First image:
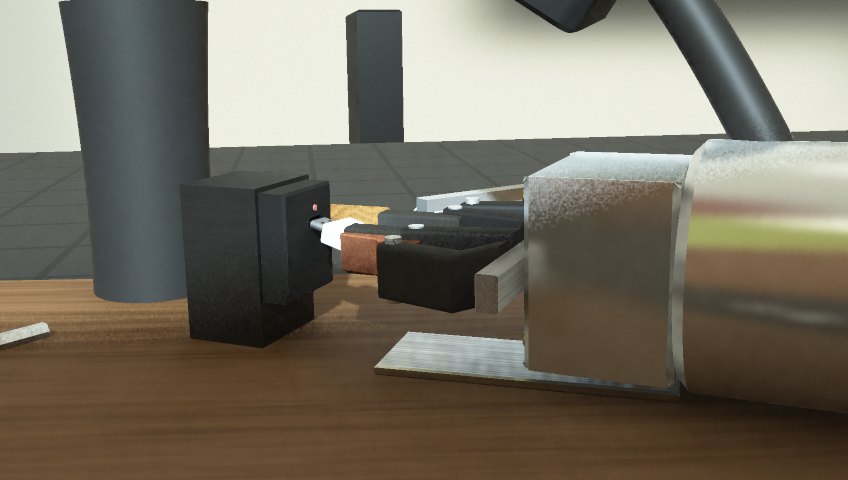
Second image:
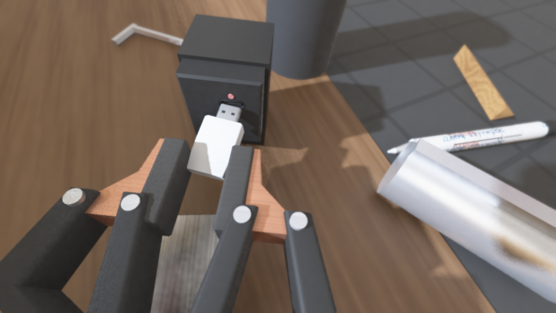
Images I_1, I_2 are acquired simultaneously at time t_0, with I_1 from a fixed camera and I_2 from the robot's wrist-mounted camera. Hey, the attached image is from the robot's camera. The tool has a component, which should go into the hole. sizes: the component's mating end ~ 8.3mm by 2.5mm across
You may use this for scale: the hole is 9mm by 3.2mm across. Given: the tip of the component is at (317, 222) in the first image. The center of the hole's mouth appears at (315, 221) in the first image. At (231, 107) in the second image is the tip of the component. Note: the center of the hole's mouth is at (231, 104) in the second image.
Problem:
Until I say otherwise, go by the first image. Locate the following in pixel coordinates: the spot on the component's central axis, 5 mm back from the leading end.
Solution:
(329, 227)

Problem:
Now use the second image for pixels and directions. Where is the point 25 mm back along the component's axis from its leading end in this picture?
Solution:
(208, 168)

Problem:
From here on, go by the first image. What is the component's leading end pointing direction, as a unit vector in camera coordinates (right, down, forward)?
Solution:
[-0.82, -0.33, 0.47]

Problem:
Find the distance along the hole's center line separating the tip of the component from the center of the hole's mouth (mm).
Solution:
0.9 mm

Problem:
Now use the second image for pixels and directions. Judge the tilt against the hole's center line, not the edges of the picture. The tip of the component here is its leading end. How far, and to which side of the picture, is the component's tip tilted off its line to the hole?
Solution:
7° to the right

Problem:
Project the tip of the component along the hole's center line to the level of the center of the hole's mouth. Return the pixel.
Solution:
(231, 105)

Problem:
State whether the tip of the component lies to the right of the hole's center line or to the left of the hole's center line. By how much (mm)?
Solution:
right, 0.1 mm

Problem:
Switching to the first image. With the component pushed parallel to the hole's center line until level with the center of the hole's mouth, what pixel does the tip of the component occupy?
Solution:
(315, 222)

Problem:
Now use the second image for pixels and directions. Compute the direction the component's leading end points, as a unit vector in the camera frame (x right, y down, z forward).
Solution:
[0.25, -0.91, 0.34]

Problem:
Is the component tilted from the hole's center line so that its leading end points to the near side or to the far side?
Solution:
near side

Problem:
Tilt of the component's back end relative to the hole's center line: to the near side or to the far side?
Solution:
far side
